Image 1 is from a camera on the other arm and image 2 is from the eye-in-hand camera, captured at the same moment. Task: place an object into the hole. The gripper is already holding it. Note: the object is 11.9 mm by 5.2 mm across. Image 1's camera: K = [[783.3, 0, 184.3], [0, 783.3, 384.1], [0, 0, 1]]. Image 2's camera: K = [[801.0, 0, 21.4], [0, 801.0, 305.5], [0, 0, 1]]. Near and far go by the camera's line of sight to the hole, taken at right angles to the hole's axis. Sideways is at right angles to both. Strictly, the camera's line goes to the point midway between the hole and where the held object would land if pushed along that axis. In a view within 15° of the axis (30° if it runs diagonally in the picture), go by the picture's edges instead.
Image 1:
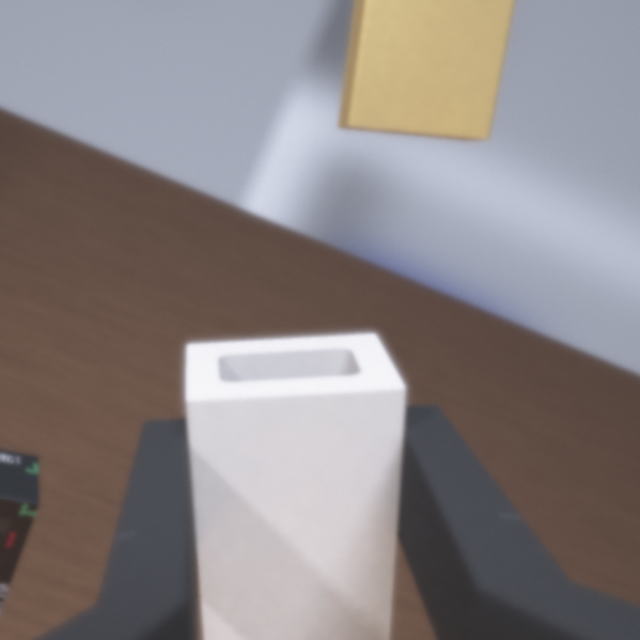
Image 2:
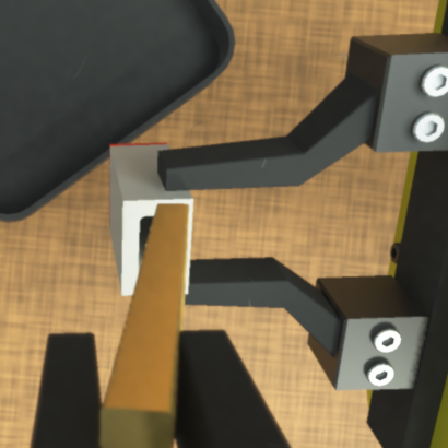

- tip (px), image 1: x=410, y=133
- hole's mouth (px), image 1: x=287, y=364
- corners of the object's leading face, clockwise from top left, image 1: x=336, y=128, x=347, y=125, x=491, y=139, x=469, y=141
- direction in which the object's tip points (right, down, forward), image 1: [-0.09, 0.96, 0.27]
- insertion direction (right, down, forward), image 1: [0.07, 0.90, 0.44]
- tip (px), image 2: x=171, y=239
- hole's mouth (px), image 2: x=156, y=248
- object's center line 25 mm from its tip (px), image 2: x=164, y=286
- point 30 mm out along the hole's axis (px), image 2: x=179, y=325
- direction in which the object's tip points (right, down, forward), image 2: [0.21, -0.32, 0.92]
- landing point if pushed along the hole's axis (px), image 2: x=156, y=195
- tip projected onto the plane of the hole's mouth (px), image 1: x=398, y=356
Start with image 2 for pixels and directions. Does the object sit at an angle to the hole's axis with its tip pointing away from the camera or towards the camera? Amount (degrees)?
11.7 degrees away
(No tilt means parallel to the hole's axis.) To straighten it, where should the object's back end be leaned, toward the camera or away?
It should be leaned away from the camera.
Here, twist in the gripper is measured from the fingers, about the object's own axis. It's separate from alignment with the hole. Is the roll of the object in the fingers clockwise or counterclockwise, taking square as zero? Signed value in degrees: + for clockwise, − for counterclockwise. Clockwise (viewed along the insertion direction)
0.8
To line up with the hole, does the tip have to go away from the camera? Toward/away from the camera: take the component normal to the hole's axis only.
yes
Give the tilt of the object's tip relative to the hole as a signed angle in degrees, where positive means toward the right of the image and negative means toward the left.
+6.9°
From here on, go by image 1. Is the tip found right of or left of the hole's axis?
right
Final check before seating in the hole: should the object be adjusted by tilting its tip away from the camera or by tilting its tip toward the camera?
It should be adjusted by tilting its tip 11.7° away from the camera.
